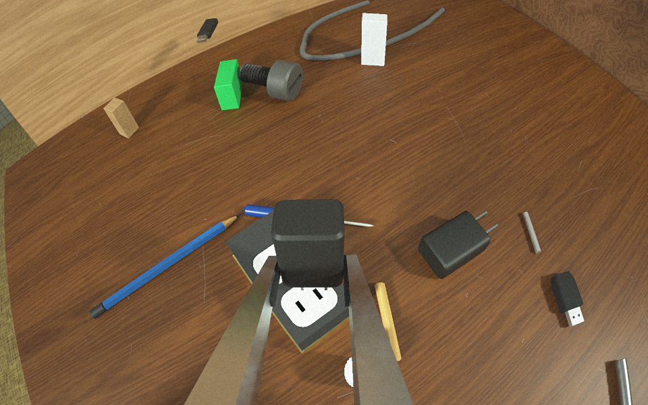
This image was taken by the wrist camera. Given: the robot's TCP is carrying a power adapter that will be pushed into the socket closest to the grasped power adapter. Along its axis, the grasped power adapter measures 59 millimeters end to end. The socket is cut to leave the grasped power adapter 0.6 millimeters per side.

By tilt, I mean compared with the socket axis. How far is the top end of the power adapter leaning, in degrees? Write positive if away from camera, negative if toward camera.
+9°
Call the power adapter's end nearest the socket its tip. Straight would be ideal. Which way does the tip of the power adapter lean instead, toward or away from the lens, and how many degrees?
Toward the lens, 9°
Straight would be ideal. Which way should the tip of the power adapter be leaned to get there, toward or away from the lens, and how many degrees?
Away from the lens, 9°
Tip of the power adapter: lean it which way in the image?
Right
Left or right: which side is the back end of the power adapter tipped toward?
Right
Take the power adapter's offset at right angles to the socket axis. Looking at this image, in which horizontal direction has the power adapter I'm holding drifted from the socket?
To the right.
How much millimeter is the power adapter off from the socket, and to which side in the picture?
5.0 mm to the right
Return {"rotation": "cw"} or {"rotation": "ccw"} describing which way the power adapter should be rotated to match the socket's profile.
{"rotation": "ccw"}
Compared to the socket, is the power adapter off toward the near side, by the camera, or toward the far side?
Toward the far side, 1.4 mm.
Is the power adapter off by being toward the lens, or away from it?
Away from the lens, 1.4 mm.
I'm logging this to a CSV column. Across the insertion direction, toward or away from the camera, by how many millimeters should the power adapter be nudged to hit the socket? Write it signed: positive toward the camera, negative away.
1.4
